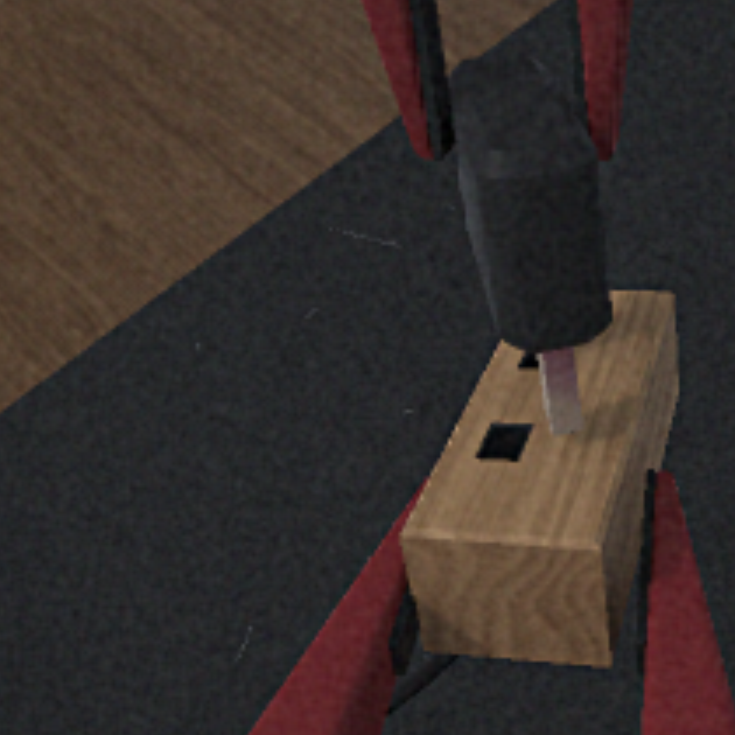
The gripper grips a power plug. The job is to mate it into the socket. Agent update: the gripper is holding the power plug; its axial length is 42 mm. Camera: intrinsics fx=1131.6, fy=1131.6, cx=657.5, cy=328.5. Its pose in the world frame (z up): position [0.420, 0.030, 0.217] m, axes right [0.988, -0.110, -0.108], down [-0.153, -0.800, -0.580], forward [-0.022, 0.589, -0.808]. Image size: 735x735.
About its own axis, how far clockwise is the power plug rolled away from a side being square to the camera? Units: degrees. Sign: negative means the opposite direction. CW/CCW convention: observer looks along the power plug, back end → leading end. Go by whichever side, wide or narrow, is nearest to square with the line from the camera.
-6.2
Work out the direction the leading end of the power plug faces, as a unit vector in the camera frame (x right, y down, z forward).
[0.06, 0.85, 0.52]
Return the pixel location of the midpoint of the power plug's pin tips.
[549, 379]
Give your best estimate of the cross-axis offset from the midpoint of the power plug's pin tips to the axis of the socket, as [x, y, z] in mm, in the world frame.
[-3.6, 0.1, 0.3]
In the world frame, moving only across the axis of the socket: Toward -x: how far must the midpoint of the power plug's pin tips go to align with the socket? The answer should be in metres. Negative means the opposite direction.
0.0036
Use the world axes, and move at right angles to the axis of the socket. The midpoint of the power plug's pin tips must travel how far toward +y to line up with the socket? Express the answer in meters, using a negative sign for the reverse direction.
0.0001
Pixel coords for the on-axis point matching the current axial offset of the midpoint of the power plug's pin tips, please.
[523, 381]
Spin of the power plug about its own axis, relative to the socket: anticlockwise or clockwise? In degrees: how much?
anticlockwise, 23.8 degrees
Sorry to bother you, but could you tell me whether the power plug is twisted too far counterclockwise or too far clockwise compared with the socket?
Counterclockwise
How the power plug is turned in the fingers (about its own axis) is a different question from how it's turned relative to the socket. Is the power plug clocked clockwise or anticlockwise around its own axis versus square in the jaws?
anticlockwise
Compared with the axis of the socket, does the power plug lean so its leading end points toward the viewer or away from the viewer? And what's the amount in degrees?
away, 0.6 degrees
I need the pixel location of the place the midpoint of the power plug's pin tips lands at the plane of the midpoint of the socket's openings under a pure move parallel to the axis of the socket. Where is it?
[551, 393]
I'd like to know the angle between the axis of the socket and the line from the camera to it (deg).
56.6 degrees
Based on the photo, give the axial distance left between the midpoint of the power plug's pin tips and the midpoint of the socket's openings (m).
0.0024 m
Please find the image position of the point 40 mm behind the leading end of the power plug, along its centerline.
[513, 110]
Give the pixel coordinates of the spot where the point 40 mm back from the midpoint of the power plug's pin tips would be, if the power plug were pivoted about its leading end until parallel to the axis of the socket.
[519, 108]
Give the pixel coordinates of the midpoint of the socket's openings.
[525, 395]
